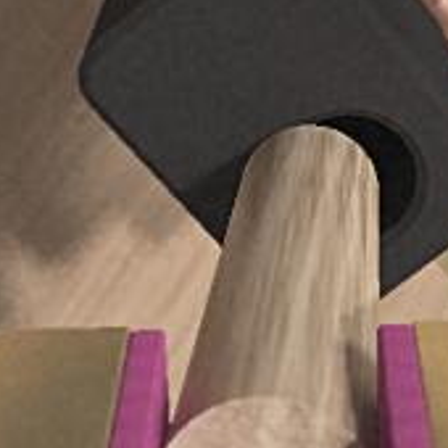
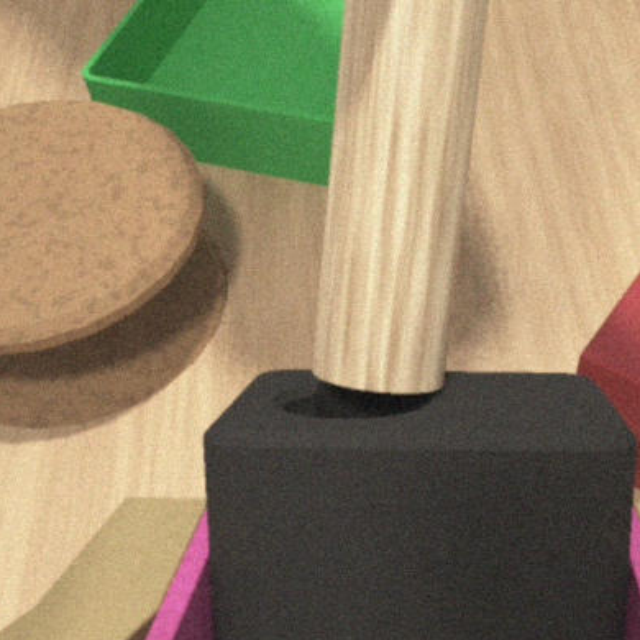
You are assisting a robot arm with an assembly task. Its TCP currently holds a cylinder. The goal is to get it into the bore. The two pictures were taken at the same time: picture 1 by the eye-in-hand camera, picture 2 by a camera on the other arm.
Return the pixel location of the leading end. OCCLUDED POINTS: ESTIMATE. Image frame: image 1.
[309, 191]
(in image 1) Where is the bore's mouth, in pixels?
[348, 184]
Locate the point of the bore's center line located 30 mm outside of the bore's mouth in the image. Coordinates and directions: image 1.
[370, 317]
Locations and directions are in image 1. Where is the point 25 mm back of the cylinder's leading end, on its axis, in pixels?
[296, 283]
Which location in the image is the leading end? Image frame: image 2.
[378, 377]
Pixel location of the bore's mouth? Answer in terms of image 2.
[352, 397]
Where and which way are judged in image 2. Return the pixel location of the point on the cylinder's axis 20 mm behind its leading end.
[397, 187]
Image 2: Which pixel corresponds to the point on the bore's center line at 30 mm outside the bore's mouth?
[348, 96]
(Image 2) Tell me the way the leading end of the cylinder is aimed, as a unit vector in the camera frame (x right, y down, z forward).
[-0.11, 0.97, 0.22]
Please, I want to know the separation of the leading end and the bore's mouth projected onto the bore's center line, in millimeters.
1.5
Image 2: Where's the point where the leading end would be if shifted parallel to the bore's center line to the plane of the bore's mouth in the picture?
[378, 391]
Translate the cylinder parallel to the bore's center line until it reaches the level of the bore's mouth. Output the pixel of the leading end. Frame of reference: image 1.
[309, 185]
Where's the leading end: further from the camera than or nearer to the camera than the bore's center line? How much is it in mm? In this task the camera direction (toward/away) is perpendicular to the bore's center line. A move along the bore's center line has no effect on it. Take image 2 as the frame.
3.0 mm further
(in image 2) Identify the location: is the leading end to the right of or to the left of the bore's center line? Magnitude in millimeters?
2.8 mm right
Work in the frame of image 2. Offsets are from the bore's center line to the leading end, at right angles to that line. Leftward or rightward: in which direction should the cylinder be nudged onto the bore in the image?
Leftward
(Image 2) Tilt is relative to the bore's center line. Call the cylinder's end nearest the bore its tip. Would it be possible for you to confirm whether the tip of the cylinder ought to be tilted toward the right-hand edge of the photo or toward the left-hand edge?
It ought to be tilted toward the right-hand edge.
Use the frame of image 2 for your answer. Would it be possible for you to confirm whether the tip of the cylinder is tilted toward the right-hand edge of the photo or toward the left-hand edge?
It is tilted toward the left-hand edge.
